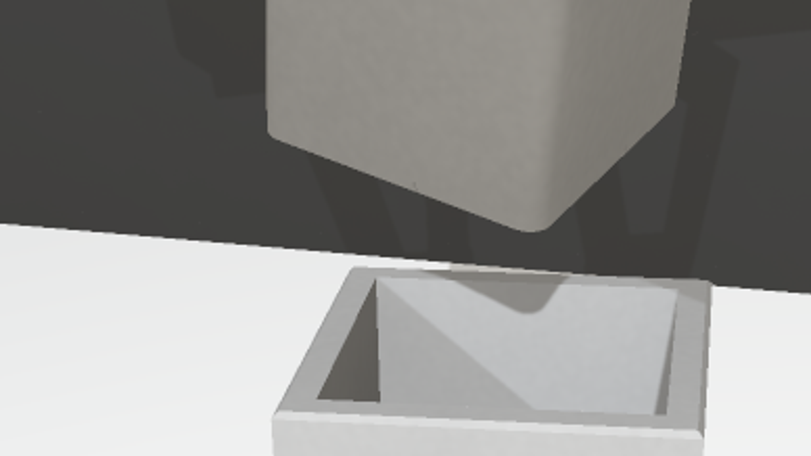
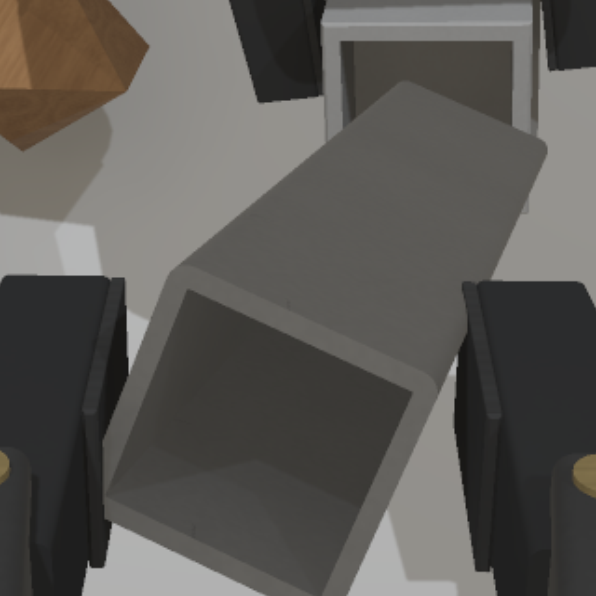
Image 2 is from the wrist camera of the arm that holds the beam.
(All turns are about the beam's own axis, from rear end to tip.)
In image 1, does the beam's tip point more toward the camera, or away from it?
Away
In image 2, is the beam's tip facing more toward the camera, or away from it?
Away
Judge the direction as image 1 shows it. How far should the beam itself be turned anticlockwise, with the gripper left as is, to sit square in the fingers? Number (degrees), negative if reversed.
21.3
